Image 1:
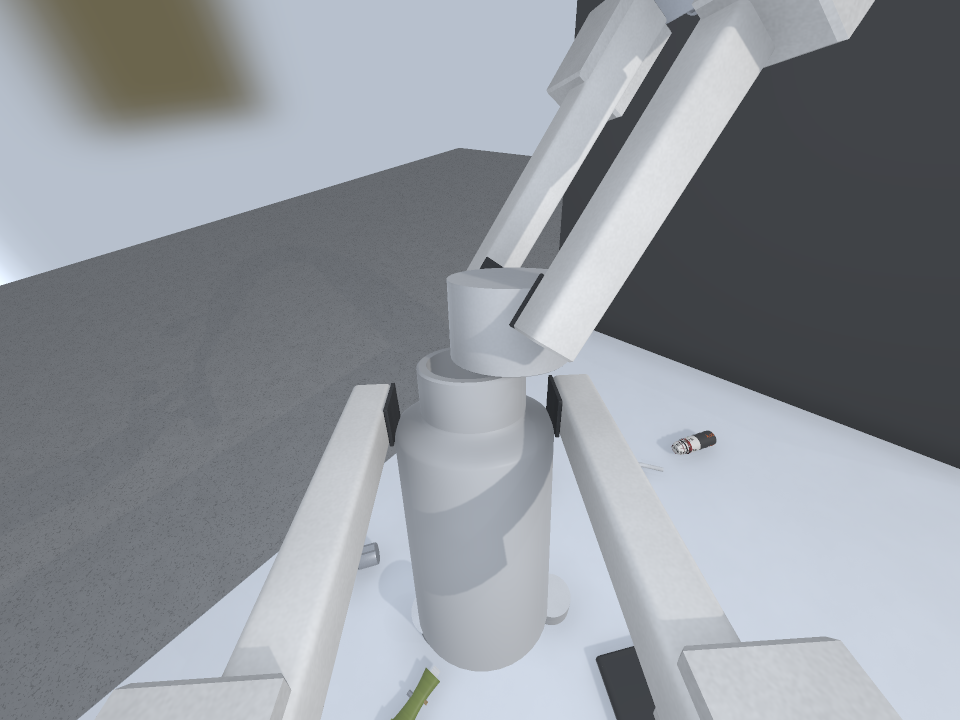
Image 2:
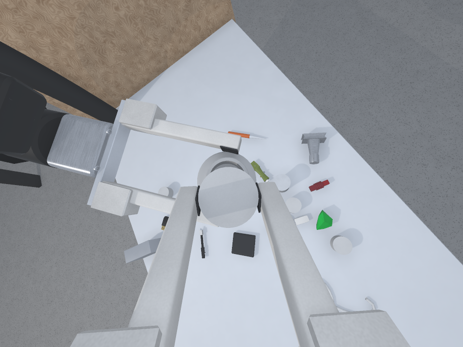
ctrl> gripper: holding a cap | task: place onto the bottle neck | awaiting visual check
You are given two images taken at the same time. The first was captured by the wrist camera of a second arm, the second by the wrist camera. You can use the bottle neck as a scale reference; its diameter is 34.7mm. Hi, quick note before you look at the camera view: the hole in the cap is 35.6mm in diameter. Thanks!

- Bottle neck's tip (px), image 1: (471, 361)
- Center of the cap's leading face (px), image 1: (509, 353)
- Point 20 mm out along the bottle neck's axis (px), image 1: (468, 298)
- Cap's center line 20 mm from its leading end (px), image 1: (509, 292)
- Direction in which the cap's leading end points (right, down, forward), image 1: [0.02, 0.93, 0.37]
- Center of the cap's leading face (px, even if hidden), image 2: (228, 195)
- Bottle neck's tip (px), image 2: (227, 178)
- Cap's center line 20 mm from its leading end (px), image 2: (228, 196)
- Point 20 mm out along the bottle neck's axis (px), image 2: (228, 176)
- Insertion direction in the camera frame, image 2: [-0.05, 0.10, 0.99]
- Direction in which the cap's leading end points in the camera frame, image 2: [-0.02, 0.09, 1.00]
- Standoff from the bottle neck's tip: 0.6 mm
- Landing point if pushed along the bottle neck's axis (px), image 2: (228, 195)
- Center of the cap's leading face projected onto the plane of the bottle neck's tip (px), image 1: (509, 355)
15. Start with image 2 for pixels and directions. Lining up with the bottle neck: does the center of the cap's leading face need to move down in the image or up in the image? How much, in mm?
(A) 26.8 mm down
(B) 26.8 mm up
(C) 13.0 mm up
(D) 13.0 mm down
C
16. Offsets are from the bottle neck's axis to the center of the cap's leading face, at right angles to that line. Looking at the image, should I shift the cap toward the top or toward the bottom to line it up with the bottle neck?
Shift it toward the top of the image.
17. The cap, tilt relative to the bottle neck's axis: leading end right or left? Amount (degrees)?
Right, 1°
